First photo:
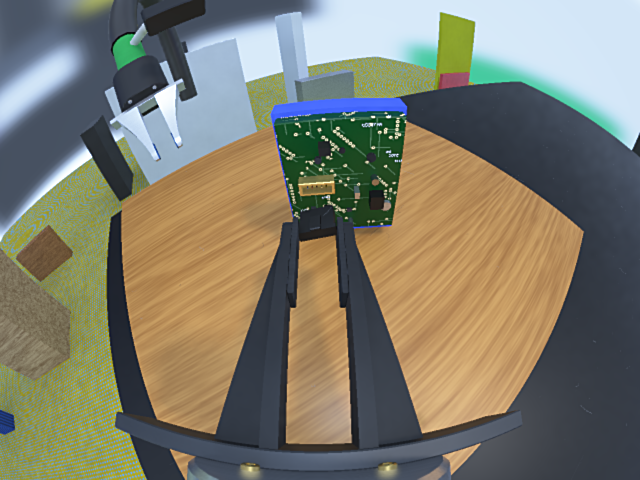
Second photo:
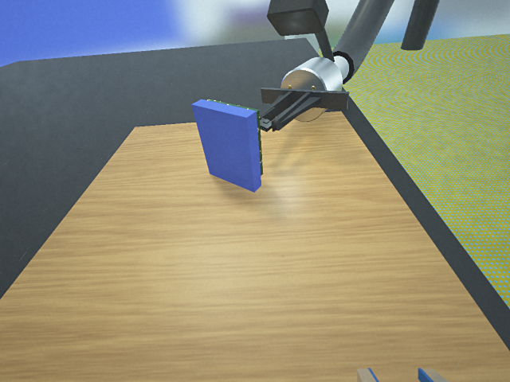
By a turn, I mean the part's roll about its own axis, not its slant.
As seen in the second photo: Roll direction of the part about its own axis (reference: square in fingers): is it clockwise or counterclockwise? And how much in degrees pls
clockwise, 16°

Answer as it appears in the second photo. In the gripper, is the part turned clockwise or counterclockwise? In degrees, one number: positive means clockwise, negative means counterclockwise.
16

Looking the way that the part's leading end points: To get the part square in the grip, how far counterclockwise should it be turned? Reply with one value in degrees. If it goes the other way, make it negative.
-16
